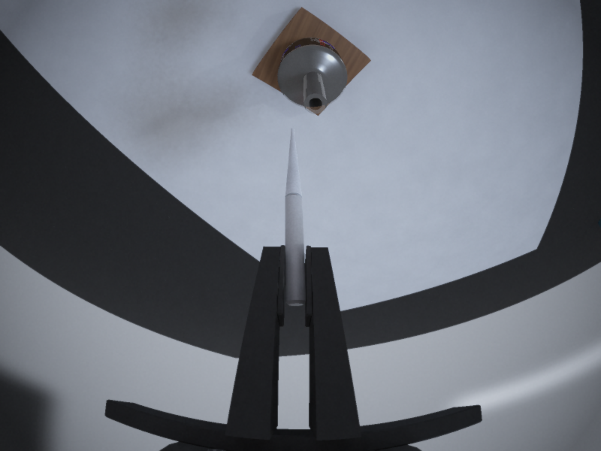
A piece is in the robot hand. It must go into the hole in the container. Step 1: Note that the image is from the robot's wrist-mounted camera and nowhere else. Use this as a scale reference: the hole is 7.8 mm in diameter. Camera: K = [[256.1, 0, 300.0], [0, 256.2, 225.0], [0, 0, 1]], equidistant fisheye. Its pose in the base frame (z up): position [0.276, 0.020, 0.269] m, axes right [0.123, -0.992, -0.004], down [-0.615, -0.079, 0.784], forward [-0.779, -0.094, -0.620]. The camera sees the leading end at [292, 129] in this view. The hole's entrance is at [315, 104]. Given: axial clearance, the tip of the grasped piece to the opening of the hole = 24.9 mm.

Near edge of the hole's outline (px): [315, 97]
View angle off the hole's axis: 25°
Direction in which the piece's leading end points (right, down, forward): [-0.03, -0.88, 0.46]
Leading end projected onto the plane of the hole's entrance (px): [293, 107]
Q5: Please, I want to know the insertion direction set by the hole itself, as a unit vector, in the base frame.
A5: [0.00, 0.00, -1.00]
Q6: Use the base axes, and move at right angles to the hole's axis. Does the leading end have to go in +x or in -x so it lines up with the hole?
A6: +x
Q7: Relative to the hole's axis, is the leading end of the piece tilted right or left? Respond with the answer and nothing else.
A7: Left
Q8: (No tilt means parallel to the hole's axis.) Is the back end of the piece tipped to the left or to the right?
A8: right
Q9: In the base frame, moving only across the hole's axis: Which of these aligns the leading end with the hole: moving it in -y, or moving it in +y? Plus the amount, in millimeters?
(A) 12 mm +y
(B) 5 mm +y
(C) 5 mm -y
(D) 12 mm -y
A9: D
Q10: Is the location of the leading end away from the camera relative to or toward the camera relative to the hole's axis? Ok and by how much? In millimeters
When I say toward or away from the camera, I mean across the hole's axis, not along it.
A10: Away, 2 mm
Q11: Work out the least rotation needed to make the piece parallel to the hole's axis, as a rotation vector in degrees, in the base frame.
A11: [-3, 10, 0]
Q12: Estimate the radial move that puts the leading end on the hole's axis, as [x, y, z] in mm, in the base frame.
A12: [4.1, -12.0, 0.0]
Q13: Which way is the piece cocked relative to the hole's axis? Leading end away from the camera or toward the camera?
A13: Toward
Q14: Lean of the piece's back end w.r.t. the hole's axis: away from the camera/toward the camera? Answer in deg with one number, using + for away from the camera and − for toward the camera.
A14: +11
